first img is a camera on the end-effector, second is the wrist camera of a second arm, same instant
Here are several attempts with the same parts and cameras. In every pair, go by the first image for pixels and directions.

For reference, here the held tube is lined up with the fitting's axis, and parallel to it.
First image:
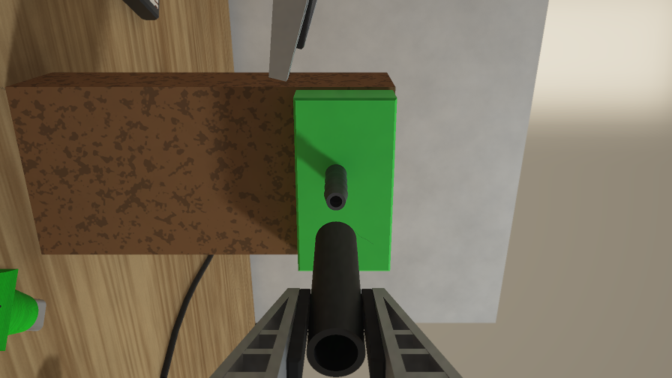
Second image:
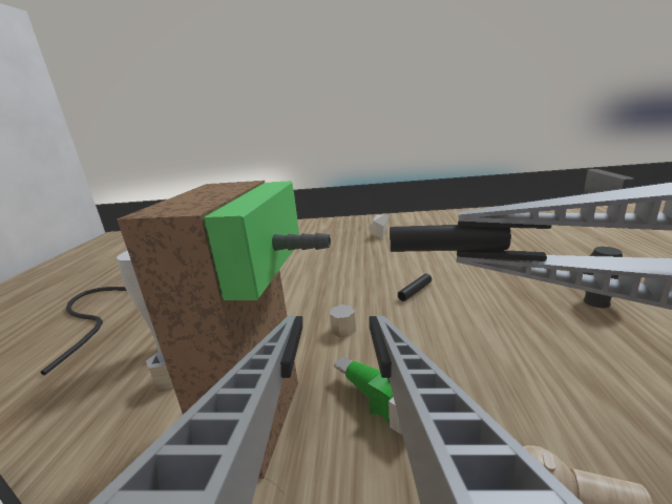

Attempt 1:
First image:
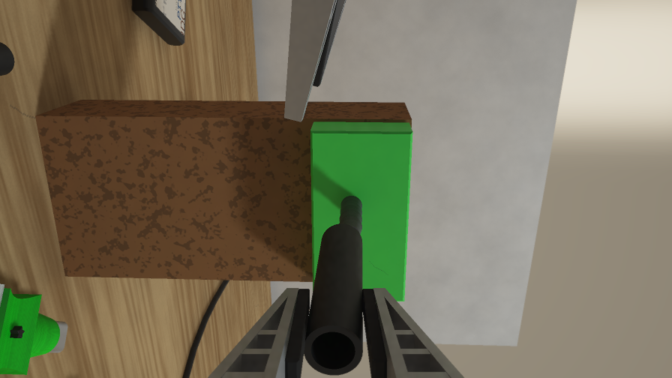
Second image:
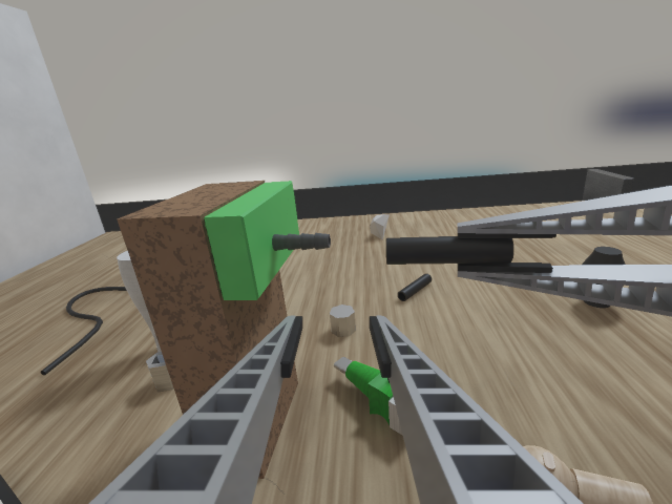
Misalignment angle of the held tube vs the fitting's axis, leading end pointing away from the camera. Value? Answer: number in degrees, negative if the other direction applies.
0.0

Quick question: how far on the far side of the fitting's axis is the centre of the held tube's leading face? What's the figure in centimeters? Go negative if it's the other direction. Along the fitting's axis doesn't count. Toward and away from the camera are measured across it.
-0.93

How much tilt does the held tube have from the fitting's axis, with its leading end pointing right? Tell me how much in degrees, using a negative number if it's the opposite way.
0.0

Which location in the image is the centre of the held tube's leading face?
[341, 242]

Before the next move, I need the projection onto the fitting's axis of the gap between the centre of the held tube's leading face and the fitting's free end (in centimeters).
2.59 cm

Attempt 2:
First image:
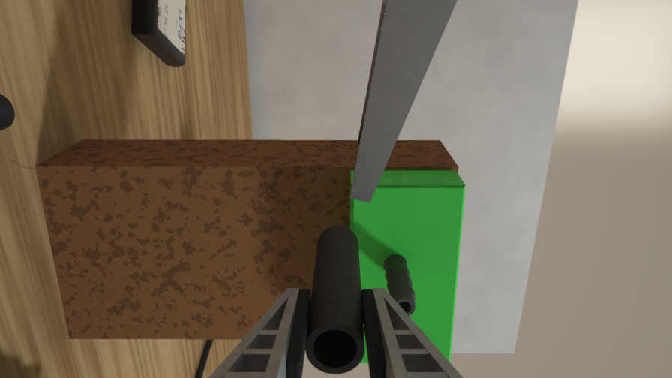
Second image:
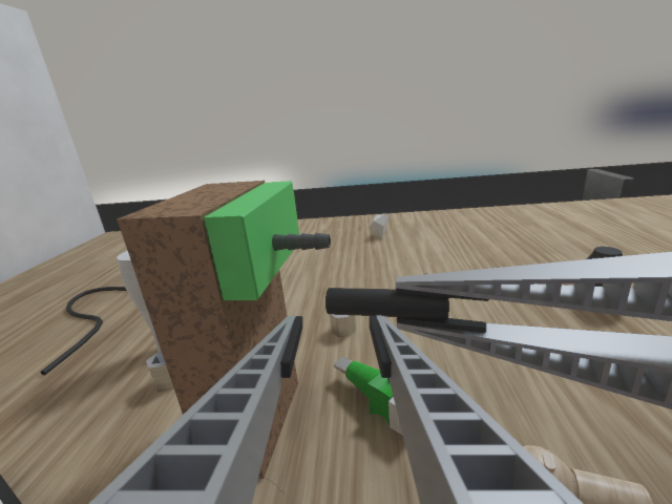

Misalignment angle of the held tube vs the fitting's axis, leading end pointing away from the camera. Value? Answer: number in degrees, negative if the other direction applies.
1.9

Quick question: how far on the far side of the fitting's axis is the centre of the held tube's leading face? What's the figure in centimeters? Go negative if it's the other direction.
-2.30

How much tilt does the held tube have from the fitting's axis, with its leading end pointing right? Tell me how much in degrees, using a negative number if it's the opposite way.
0.3

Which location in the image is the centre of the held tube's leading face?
[337, 244]

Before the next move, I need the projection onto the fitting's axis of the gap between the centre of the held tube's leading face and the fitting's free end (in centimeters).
0.15 cm

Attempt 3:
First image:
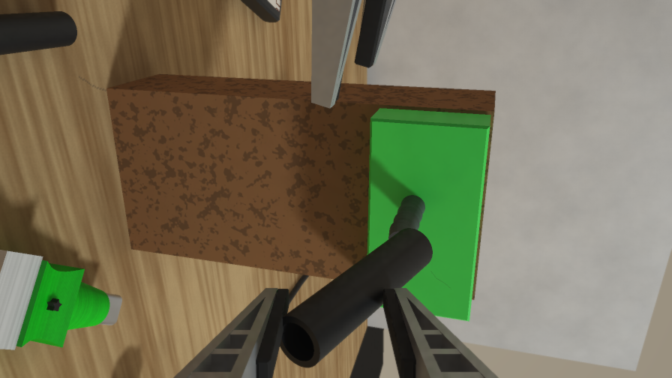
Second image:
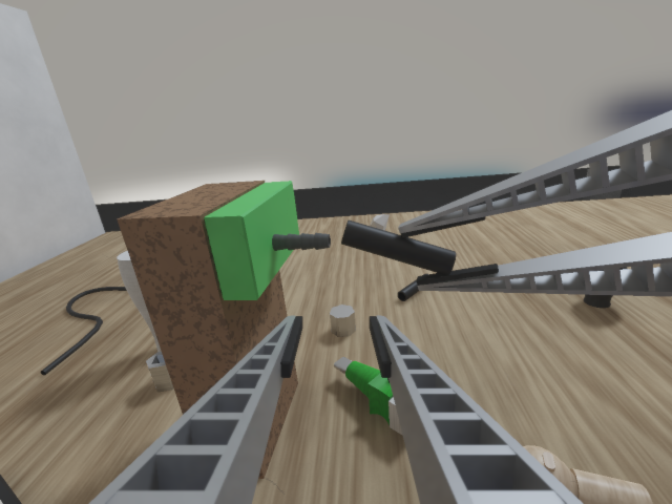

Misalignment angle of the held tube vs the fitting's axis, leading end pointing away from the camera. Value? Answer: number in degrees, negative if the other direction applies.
-5.6

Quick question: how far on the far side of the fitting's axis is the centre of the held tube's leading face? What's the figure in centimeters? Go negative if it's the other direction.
-0.39

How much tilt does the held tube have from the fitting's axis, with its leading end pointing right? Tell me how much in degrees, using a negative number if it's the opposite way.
18.7

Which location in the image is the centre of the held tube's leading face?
[413, 247]

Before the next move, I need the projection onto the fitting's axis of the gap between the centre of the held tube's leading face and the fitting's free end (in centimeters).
0.78 cm

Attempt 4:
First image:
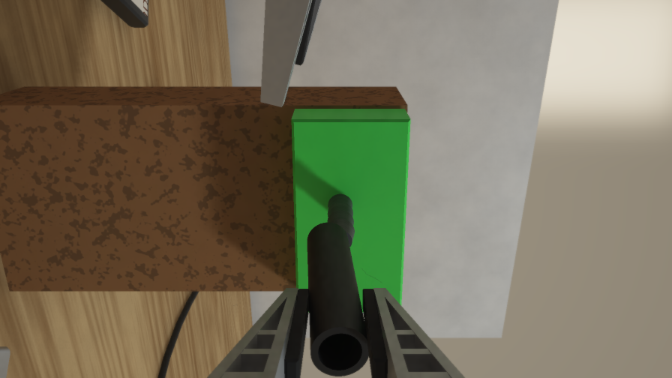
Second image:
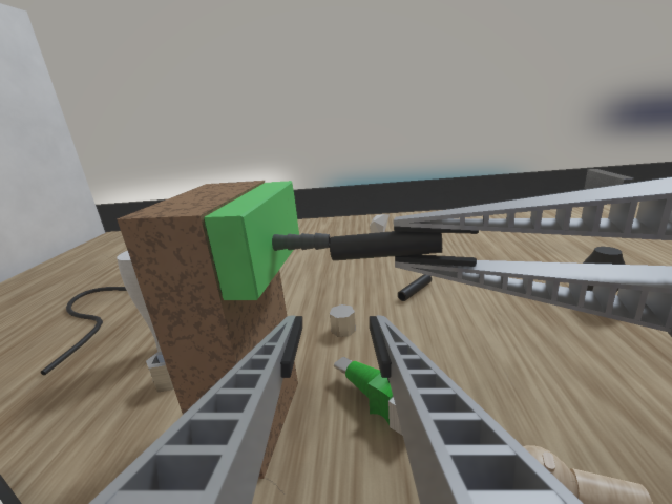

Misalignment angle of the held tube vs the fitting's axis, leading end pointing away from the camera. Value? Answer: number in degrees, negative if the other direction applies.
0.1

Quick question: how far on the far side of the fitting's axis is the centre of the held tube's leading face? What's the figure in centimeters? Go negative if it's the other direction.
-0.07

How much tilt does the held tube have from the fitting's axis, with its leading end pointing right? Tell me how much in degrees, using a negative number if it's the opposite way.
-3.7

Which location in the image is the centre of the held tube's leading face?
[327, 240]

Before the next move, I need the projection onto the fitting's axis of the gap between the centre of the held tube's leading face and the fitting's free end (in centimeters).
0.11 cm
